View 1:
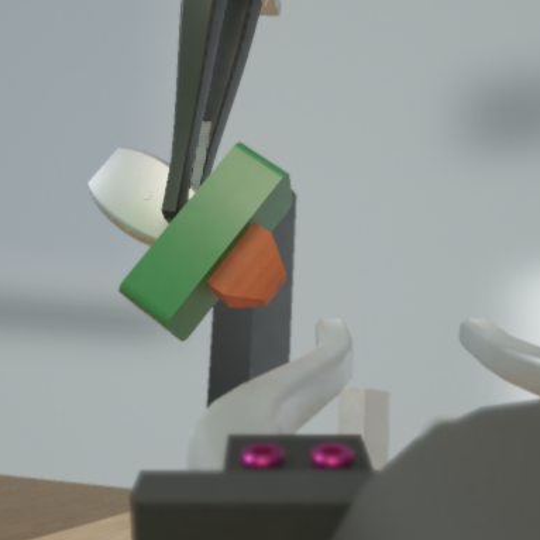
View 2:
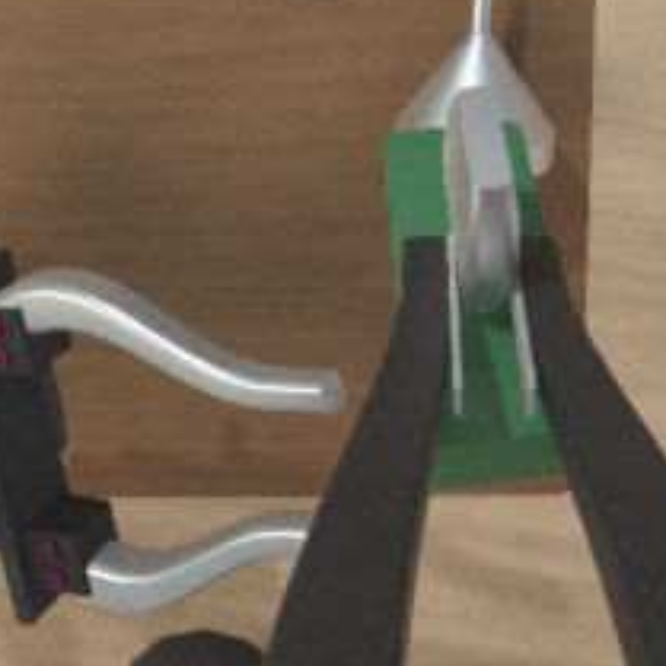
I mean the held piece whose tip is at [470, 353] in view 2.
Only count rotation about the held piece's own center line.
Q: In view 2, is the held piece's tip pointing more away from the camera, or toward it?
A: Away
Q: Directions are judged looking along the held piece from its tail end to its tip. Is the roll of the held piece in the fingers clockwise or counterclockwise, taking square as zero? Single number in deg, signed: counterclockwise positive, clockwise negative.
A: +6.9
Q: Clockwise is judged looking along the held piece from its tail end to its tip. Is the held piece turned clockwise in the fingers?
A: No
